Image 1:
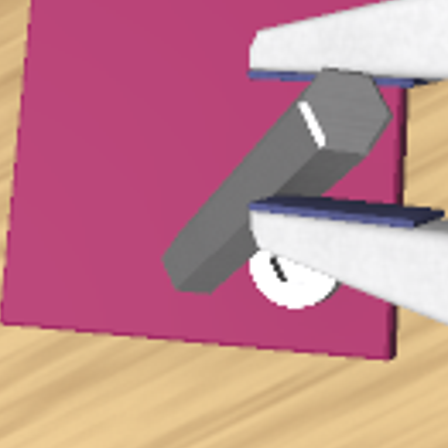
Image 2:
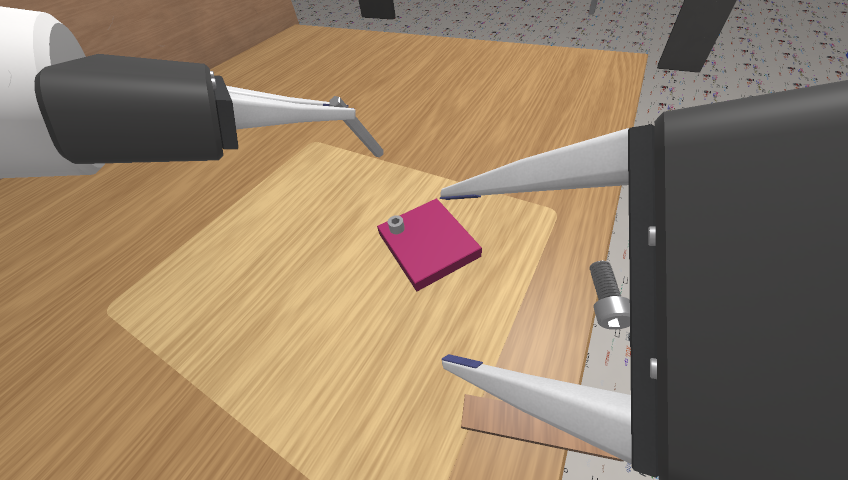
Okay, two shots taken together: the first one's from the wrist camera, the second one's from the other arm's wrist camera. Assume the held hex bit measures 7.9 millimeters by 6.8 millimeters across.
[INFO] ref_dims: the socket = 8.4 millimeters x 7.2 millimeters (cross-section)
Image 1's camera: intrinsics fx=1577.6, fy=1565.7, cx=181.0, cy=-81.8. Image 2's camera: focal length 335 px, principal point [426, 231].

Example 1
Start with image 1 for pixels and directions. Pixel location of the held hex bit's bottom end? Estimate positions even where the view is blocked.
[193, 263]
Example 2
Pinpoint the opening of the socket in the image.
[294, 261]
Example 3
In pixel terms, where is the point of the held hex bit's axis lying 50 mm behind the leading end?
[310, 146]
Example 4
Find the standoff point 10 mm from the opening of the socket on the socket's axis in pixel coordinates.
[284, 260]
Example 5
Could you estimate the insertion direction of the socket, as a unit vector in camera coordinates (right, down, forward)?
[0.22, 0.21, 0.95]
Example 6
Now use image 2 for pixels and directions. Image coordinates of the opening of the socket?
[395, 221]
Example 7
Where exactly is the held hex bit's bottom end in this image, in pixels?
[379, 153]
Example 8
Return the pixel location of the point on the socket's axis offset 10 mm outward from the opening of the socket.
[393, 213]
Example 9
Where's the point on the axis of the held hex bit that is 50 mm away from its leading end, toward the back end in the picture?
[344, 112]
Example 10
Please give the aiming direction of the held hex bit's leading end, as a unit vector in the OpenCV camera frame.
[0.30, 0.29, 0.91]
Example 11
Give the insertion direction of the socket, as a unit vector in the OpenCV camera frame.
[0.09, 0.66, 0.75]
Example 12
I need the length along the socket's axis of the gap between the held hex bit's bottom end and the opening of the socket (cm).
7.35 cm
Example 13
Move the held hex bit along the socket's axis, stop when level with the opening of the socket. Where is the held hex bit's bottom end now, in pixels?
[395, 220]
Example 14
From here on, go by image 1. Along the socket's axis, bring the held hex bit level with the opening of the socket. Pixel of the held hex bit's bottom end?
[292, 264]
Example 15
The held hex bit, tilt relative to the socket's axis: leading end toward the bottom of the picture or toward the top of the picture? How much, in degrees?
Down, 11°
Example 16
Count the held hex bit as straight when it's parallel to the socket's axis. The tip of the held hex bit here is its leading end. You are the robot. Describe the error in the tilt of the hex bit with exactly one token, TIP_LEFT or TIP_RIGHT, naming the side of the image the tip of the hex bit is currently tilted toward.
TIP_LEFT
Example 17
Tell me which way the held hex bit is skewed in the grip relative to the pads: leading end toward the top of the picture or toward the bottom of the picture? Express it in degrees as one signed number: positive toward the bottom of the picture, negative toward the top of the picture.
23
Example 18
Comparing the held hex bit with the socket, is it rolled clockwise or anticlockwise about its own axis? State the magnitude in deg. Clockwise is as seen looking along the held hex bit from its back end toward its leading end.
0°
